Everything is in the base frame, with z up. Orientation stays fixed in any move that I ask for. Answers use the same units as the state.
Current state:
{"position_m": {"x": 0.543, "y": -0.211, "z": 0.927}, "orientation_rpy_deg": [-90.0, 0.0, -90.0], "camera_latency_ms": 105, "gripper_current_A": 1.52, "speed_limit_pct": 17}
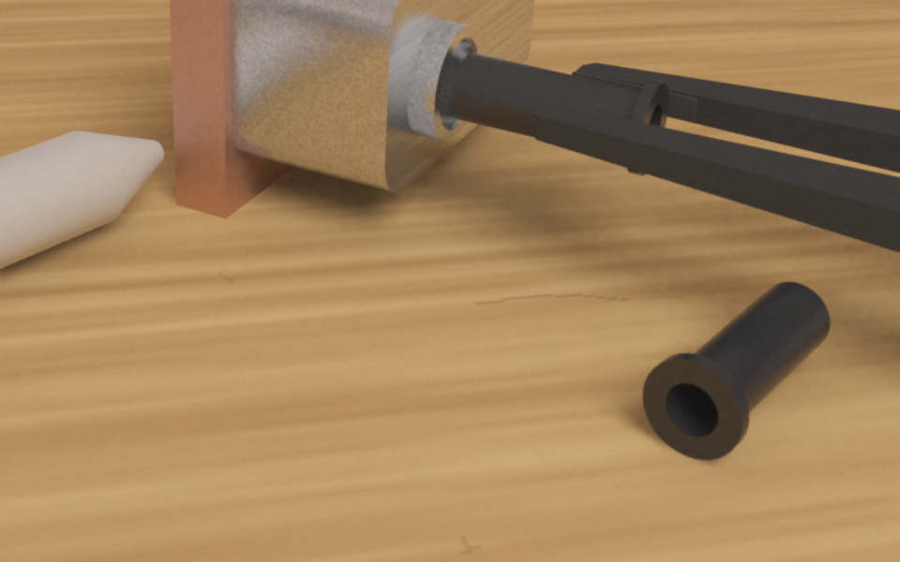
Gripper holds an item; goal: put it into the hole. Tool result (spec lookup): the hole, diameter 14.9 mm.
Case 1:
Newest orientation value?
[-90.0, 0.0, -90.0]
